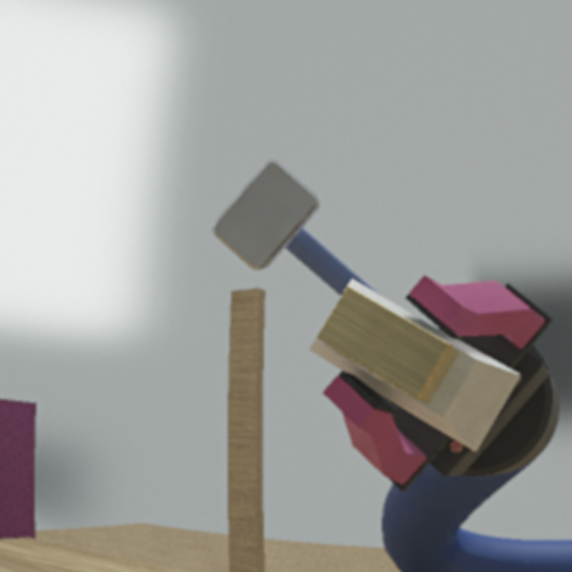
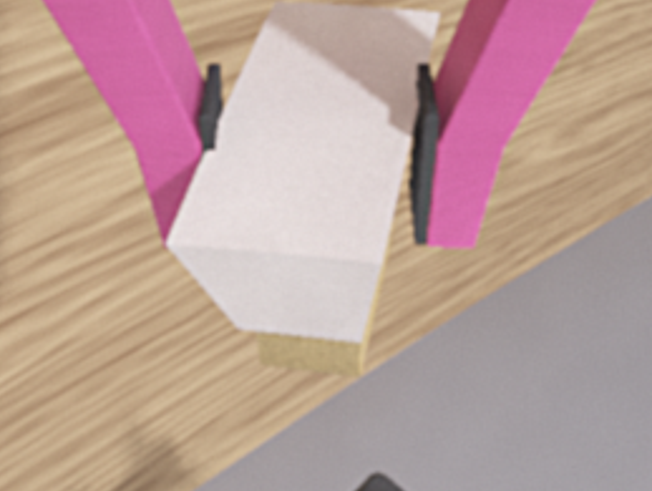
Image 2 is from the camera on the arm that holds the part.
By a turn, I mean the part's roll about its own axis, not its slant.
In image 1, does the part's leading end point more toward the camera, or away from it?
Toward
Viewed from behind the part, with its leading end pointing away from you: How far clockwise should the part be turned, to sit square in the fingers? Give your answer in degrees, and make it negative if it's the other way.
-11
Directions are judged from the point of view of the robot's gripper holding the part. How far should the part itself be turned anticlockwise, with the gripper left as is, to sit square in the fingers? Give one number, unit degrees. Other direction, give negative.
11
